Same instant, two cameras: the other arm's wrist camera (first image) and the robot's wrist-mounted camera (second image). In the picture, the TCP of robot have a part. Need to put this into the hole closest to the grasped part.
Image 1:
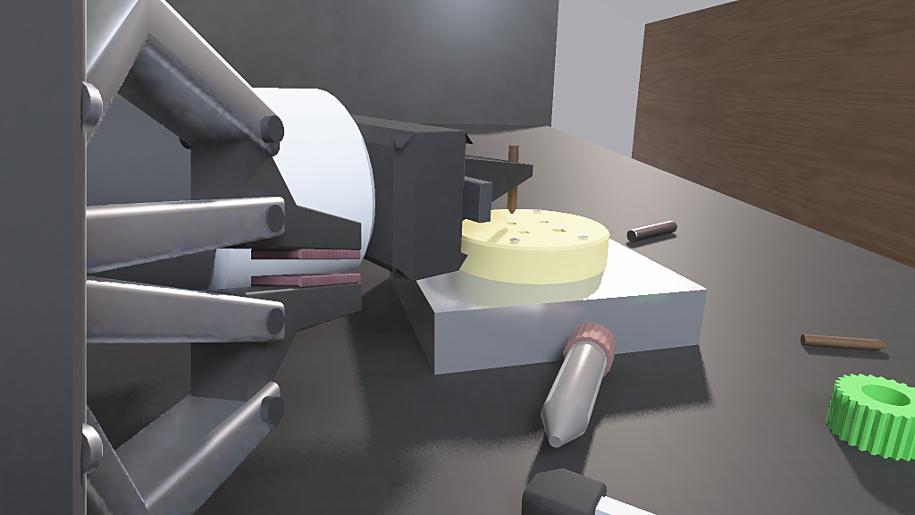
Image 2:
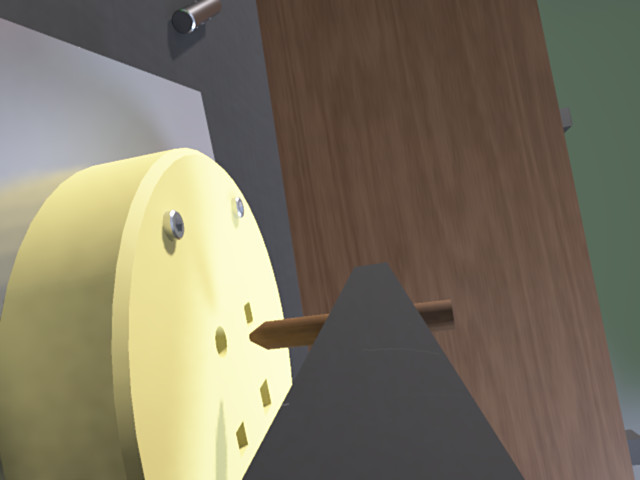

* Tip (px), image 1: (511, 213)
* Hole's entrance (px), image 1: (511, 223)
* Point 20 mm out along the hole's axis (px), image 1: (512, 183)
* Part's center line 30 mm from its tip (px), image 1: (513, 152)
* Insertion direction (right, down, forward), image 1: [-0.02, 0.96, 0.29]
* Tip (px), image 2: (250, 337)
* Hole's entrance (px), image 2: (221, 342)
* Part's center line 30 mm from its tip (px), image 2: (430, 317)
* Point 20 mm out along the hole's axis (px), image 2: (336, 325)
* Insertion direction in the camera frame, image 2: [-0.97, 0.17, 0.16]
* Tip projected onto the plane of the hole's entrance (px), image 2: (221, 341)
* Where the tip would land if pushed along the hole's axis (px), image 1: (511, 223)

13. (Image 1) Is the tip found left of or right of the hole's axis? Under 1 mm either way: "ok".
ok

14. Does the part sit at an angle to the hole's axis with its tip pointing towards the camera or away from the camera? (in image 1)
Away

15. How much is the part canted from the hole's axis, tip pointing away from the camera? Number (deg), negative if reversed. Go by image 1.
2

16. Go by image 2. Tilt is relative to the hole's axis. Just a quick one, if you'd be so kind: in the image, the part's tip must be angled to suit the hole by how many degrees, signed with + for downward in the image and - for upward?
+2°

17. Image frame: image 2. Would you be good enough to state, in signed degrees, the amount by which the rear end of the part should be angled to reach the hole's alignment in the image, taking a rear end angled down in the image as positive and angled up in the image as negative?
-2°
